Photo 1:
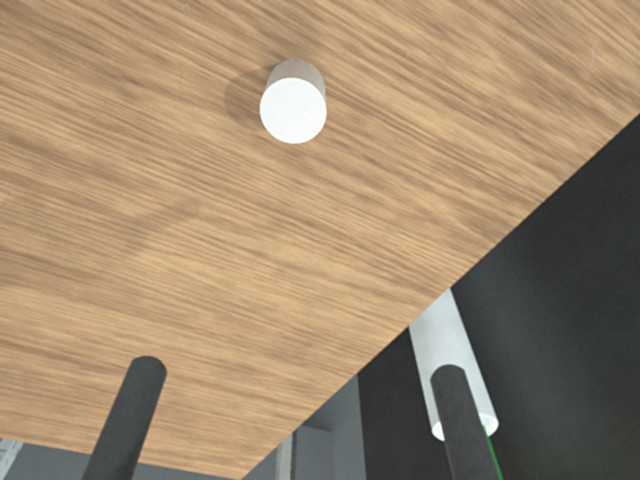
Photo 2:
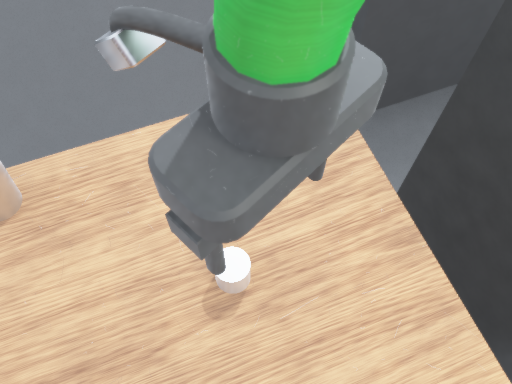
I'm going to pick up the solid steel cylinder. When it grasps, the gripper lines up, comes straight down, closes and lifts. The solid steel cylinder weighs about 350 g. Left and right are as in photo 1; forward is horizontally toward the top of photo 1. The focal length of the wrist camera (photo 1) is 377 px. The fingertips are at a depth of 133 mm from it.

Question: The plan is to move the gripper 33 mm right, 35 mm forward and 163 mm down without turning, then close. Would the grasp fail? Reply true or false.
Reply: true
